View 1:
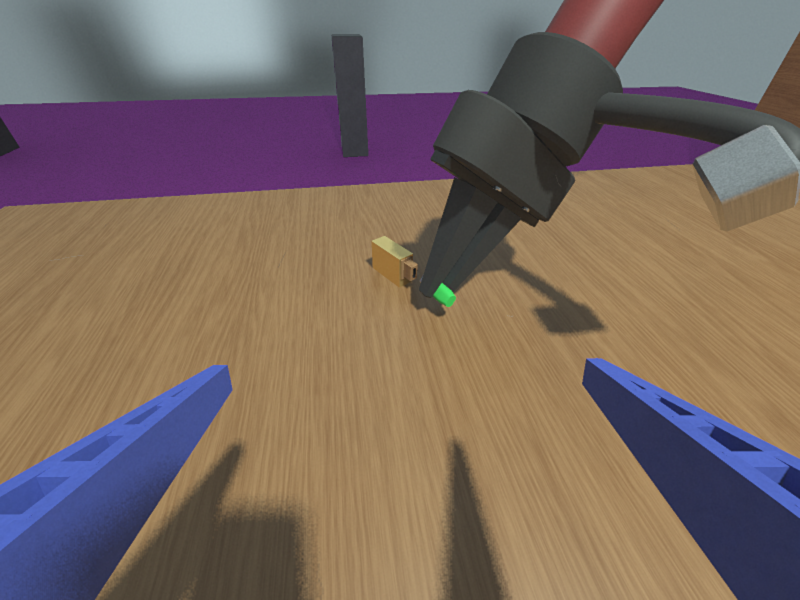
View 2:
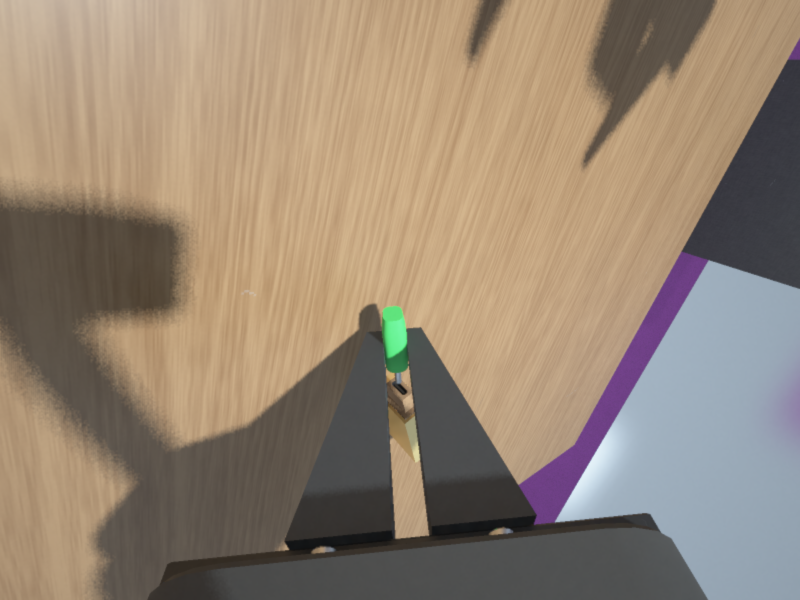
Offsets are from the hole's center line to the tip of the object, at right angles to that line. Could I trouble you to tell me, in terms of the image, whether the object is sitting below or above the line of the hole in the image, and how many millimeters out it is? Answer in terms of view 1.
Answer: Above, 0.9 mm

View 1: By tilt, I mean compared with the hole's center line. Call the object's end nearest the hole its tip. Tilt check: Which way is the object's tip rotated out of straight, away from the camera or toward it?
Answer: The tip is rotated 5° away from the camera.

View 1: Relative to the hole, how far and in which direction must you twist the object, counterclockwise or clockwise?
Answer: Twist it 34° counterclockwise.

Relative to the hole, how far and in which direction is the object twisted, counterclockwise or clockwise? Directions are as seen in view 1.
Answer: It's twisted 34° clockwise.

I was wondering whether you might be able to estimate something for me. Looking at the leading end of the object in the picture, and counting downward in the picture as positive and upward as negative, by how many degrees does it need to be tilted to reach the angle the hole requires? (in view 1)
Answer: +5°

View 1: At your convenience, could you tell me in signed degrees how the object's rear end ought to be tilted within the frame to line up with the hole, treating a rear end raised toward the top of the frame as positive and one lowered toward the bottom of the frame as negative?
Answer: +5°

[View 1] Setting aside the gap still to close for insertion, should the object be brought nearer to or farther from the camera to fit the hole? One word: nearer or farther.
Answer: farther
